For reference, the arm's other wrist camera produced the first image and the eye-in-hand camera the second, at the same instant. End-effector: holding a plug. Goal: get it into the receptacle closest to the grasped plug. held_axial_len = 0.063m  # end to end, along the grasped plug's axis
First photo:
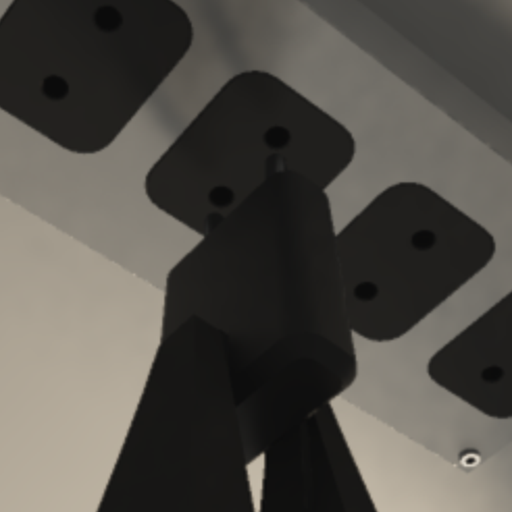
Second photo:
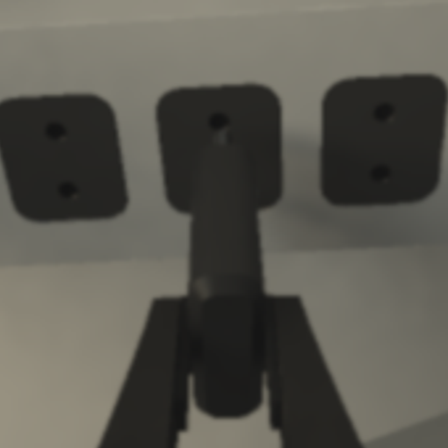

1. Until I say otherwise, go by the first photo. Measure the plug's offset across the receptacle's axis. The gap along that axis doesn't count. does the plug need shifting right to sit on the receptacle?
yes
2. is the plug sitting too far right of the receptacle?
no
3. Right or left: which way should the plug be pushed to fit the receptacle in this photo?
It should be pushed to the right.
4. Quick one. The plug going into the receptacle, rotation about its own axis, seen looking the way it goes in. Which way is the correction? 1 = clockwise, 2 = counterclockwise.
2
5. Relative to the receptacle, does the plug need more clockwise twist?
No.
